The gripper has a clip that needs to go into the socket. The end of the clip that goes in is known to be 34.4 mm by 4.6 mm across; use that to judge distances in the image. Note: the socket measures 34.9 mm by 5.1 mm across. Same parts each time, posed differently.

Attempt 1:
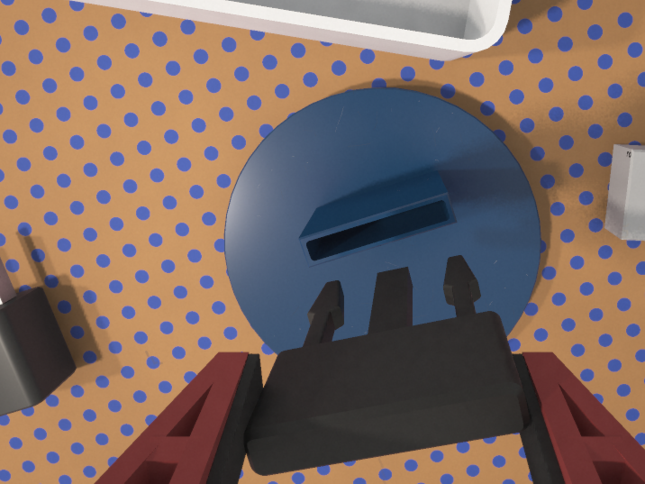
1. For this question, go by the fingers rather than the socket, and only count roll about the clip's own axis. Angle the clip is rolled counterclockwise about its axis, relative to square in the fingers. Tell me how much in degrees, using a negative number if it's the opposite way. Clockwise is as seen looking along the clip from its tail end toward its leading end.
14
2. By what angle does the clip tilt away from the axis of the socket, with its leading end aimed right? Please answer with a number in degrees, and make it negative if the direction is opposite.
2
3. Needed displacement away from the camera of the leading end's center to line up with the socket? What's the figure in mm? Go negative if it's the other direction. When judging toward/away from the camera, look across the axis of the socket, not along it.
-7
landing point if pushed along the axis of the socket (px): [394, 260]

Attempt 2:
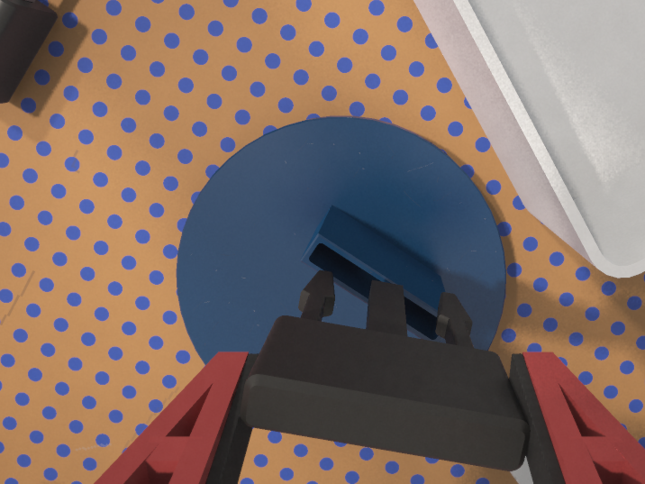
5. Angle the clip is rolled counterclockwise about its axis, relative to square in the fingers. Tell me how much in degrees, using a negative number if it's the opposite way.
-10
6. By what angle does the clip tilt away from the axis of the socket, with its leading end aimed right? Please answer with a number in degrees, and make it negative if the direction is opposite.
0
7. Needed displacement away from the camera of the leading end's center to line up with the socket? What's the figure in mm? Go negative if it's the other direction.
2
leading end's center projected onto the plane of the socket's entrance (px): [385, 284]

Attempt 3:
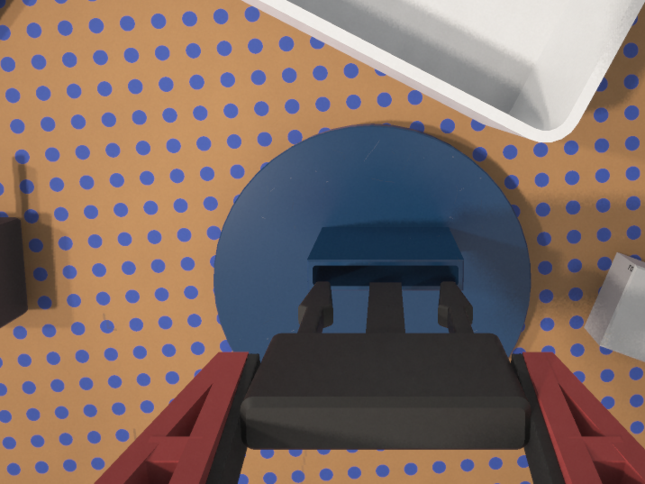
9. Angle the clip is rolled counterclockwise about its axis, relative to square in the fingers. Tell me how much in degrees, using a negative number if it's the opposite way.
0
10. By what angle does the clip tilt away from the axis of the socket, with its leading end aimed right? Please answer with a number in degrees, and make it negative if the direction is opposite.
0
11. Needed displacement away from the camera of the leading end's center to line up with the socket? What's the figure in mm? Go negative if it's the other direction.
0
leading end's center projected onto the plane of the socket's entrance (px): [385, 275]

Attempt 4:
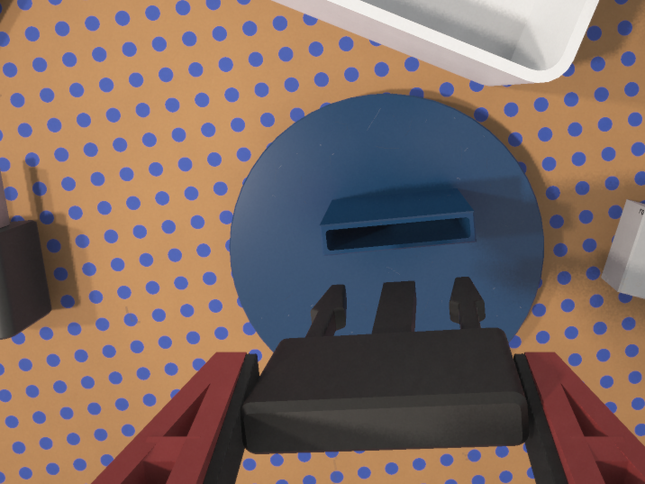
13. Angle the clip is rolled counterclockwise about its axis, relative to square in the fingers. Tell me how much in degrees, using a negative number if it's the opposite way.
5
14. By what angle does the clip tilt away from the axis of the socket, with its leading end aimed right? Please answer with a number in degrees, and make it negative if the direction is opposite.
5
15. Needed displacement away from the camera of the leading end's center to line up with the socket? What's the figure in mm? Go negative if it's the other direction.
-9
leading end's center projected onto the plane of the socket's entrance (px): [398, 271]

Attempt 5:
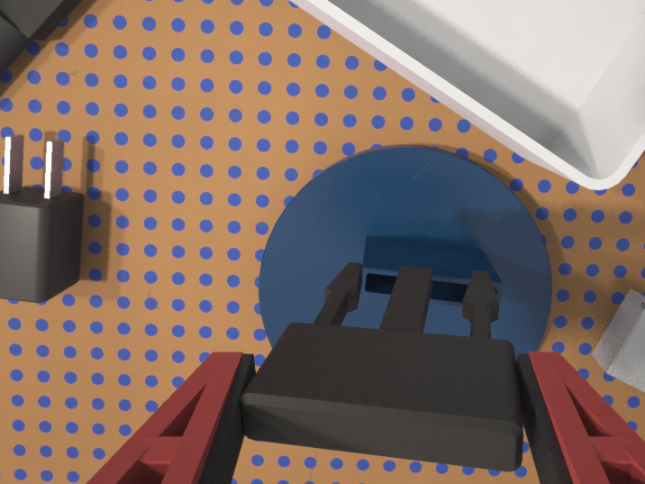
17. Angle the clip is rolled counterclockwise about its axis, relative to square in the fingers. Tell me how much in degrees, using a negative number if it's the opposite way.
1
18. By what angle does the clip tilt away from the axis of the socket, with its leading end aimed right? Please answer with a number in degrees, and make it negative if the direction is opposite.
11
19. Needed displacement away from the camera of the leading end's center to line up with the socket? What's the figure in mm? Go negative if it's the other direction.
13
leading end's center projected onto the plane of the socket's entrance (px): [411, 245]

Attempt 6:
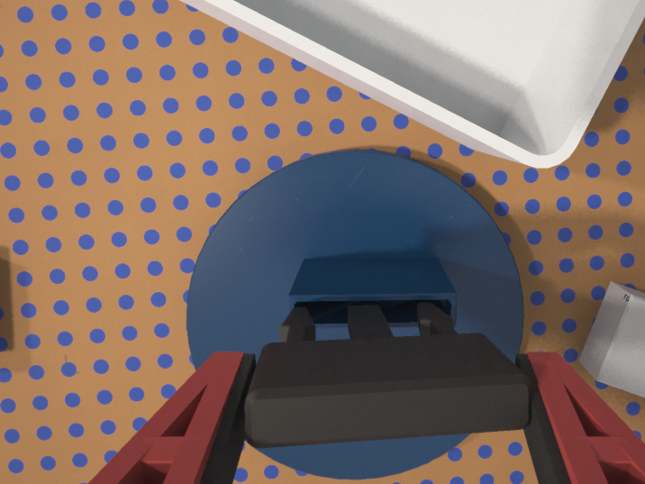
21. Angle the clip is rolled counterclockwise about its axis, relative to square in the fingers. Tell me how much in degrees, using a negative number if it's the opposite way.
1
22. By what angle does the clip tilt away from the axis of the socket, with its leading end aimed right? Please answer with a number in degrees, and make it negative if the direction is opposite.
-5
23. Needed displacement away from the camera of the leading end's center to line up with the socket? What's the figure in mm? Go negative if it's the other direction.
0
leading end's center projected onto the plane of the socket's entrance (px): [363, 312]
